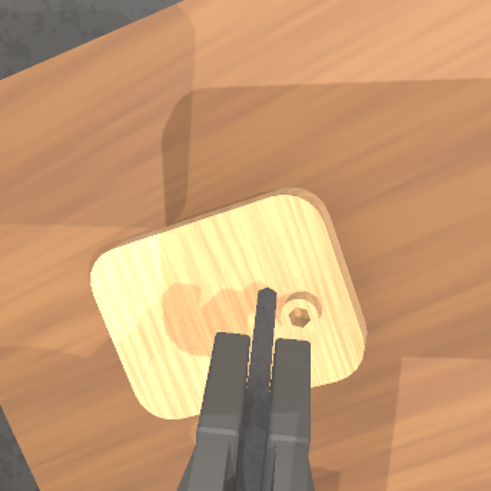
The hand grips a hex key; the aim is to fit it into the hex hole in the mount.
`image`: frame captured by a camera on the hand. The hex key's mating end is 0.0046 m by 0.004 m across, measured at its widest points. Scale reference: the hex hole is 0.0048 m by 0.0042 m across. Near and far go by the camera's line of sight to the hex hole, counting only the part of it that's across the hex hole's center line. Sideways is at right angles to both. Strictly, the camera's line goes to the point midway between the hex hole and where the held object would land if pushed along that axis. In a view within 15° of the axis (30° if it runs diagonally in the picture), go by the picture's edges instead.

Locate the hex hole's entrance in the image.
(299, 317)
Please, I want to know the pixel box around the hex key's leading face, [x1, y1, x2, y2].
[257, 286, 277, 304]
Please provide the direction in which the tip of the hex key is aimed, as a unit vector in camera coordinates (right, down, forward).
[0.08, -0.52, 0.85]
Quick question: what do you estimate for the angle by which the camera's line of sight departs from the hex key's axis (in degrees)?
33
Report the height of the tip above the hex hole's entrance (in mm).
0.8
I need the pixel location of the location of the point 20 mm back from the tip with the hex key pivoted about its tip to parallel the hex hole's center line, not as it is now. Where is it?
(246, 328)
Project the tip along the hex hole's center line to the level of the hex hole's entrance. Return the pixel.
(268, 294)
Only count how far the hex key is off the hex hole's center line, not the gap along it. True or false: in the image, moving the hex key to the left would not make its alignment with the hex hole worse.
False
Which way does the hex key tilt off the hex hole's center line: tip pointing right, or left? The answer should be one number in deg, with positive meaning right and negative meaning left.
-13
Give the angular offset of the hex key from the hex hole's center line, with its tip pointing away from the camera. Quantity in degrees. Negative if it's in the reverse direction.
-10
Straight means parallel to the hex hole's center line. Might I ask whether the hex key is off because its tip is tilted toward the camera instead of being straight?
Yes
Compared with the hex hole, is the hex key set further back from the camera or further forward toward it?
Further forward
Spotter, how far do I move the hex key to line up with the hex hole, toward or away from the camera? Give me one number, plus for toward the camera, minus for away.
-1.3 mm
